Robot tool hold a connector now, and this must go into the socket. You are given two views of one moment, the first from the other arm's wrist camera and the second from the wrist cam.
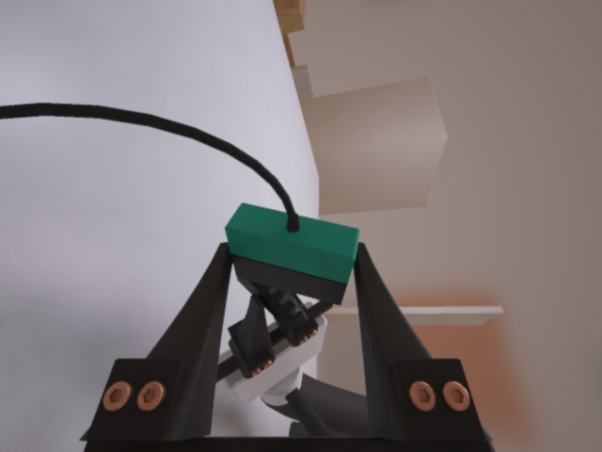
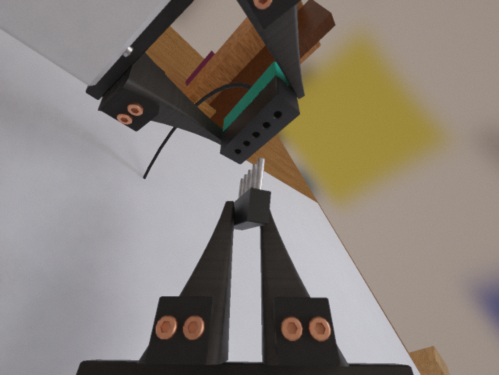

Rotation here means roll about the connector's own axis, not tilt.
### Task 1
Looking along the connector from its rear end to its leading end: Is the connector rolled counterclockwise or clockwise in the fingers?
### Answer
clockwise

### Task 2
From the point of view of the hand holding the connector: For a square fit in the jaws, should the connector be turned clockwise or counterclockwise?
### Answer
counterclockwise

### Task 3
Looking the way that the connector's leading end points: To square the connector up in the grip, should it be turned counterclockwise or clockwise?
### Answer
counterclockwise

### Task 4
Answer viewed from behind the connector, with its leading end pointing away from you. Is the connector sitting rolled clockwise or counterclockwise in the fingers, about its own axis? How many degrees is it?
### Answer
17° clockwise
